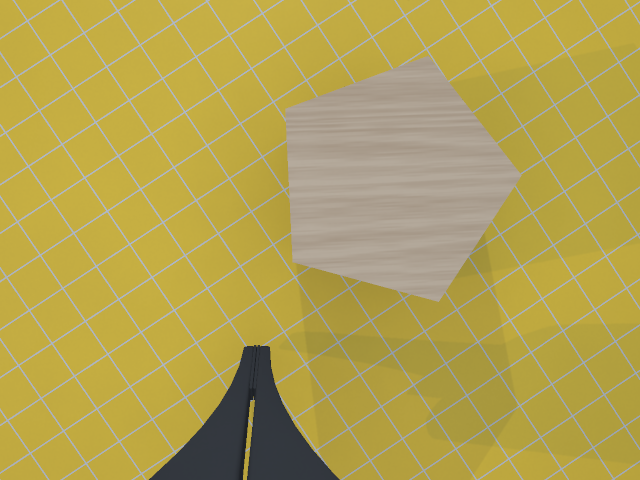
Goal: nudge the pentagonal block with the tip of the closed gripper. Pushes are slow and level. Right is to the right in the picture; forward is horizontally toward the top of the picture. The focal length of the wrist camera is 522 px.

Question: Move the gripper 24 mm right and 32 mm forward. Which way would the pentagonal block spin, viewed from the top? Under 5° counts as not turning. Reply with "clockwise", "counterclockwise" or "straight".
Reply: straight

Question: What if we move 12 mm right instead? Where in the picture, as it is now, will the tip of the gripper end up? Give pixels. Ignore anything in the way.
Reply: (298, 350)
